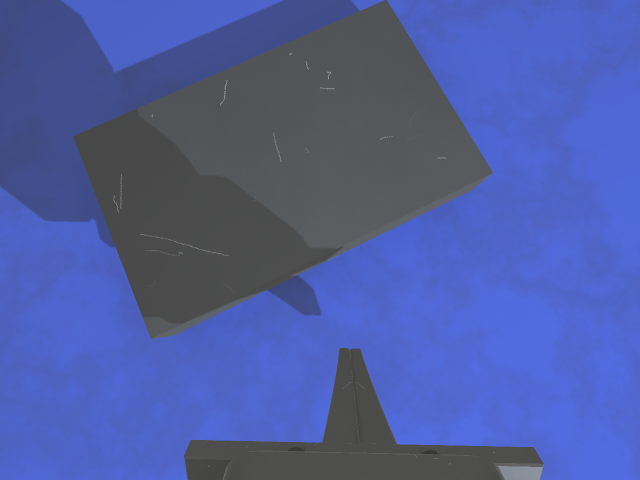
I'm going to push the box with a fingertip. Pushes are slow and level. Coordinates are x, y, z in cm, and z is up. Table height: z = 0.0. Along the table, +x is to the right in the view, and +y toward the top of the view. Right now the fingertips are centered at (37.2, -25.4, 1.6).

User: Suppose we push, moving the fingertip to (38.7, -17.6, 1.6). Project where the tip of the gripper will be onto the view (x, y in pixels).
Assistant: (381, 173)

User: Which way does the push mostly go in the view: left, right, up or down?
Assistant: up

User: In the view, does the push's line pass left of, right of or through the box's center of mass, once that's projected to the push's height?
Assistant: Right of it

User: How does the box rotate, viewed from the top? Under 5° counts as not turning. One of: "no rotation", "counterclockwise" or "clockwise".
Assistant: counterclockwise
